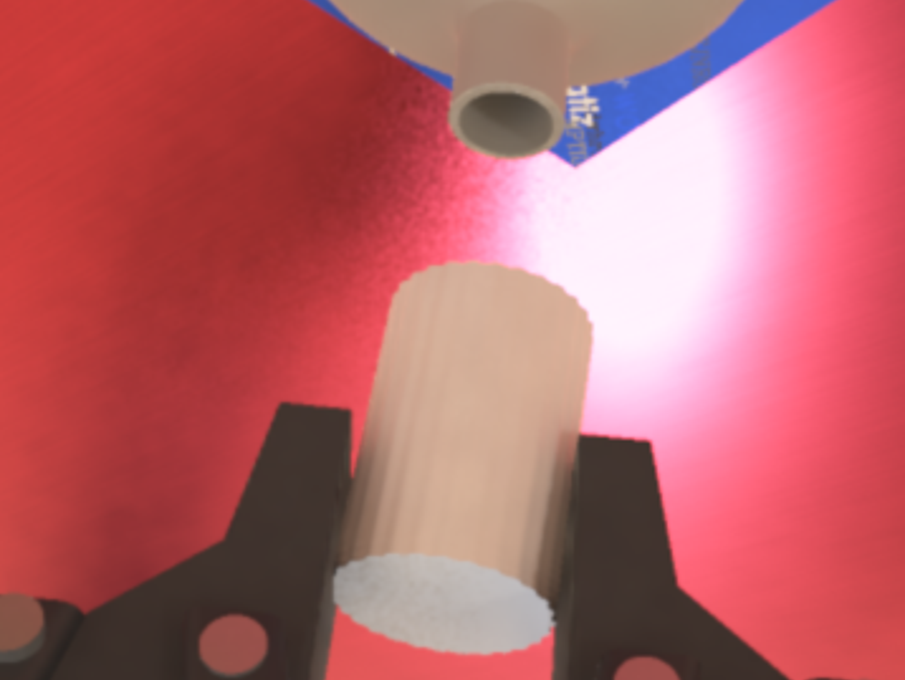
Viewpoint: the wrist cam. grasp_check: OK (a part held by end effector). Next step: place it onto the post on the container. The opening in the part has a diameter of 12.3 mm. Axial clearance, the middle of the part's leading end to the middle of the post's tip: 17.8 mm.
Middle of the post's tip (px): (506, 124)
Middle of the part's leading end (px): (492, 322)
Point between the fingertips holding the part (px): (459, 482)
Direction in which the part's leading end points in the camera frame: [0.15, -0.82, 0.55]
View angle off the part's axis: 56 degrees
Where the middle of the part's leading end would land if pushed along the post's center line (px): (508, 163)
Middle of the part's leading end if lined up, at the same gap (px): (489, 284)
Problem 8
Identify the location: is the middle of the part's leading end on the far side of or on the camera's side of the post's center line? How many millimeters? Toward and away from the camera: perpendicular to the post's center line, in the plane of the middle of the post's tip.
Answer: 5.6 mm to the far side
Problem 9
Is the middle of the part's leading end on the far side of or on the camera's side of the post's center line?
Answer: Far side
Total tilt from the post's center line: 4 degrees
